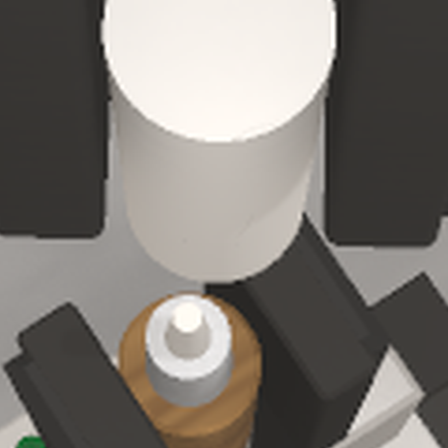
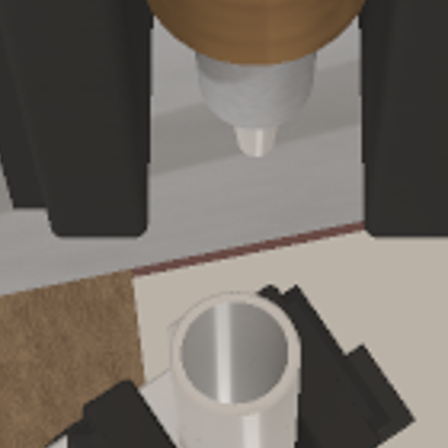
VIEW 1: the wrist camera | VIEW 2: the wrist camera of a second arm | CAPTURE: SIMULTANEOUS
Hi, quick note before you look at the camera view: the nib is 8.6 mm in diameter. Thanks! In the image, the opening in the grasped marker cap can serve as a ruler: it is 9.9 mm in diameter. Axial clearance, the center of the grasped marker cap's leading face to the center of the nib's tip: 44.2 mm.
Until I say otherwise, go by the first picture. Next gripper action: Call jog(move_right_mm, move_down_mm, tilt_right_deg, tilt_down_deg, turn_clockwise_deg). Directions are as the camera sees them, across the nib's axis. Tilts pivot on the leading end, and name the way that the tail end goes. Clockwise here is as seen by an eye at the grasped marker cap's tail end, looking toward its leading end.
jog(-2.1, 0.3, 0, 0, 0)
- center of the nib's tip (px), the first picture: (187, 317)
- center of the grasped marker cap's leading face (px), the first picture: (215, 195)
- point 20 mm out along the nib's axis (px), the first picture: (186, 271)
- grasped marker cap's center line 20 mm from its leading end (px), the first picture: (217, 117)
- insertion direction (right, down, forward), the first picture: [0.01, 0.24, 0.97]
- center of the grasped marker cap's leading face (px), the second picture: (234, 352)
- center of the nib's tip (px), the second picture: (256, 140)
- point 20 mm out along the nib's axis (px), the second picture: (256, 245)
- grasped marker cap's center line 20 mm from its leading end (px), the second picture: (236, 416)
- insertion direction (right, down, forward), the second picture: [0.00, -0.40, -0.92]
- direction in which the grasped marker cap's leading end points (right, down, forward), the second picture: [0.00, -0.40, -0.92]
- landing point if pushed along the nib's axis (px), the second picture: (228, 151)
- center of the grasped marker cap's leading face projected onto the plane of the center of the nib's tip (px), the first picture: (211, 313)
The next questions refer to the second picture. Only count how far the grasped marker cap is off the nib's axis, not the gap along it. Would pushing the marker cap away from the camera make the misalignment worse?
No
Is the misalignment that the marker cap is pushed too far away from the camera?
No
